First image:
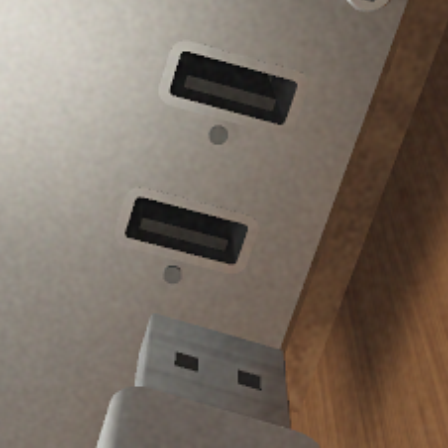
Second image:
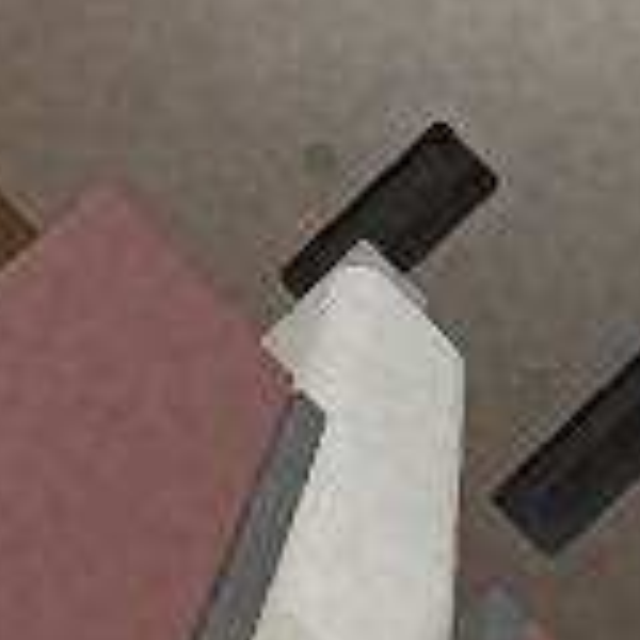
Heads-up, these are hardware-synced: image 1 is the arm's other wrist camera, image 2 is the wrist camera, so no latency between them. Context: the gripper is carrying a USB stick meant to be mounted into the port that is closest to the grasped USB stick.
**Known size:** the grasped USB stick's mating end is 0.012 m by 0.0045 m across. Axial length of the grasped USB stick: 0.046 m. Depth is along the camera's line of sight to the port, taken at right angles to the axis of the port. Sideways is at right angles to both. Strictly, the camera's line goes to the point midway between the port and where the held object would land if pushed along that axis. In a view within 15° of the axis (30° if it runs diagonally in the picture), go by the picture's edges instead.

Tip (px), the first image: (211, 351)
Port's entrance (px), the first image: (186, 230)
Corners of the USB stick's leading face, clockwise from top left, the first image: (152, 310), (284, 349), (269, 392), (138, 354)
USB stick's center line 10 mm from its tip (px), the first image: (209, 430)
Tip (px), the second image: (305, 361)
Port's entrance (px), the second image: (389, 228)
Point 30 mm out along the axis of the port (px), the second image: (315, 439)
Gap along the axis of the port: 18.6 mm
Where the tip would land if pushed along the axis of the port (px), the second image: (352, 241)
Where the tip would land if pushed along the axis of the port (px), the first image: (201, 242)

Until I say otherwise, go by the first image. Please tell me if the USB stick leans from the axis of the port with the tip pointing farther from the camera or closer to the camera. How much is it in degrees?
1.7 degrees farther

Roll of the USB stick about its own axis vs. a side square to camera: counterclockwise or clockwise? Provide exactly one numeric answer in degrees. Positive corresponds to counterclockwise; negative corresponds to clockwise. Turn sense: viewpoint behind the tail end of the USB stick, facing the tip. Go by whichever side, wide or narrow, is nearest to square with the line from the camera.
-15.0

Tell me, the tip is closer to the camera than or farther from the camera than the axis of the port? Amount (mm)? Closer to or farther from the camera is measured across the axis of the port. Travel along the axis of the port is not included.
1.5 mm farther

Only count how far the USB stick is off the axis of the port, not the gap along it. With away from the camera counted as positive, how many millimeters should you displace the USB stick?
-1.5 mm

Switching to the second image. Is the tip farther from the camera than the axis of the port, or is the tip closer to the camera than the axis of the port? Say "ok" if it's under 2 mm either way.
ok

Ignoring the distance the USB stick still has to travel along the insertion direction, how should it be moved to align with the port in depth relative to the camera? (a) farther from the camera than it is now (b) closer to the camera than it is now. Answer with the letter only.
b
